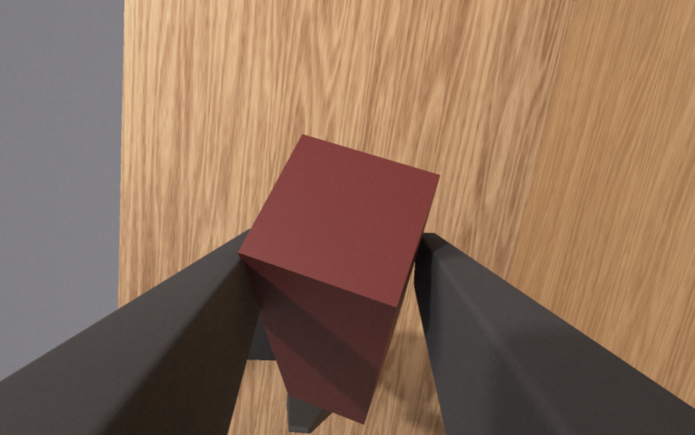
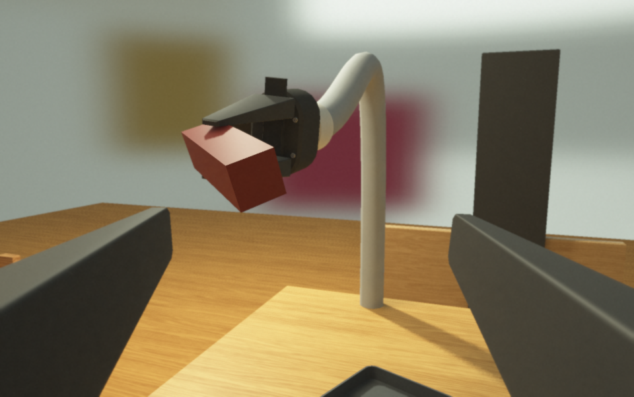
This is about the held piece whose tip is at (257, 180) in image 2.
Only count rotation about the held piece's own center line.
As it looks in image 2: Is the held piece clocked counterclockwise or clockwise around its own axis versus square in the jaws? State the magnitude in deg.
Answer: counterclockwise, 19 degrees
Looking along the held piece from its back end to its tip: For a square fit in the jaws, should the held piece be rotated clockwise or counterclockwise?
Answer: counterclockwise
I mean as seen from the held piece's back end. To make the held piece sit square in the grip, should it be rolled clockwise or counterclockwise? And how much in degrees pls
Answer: counterclockwise, 19 degrees
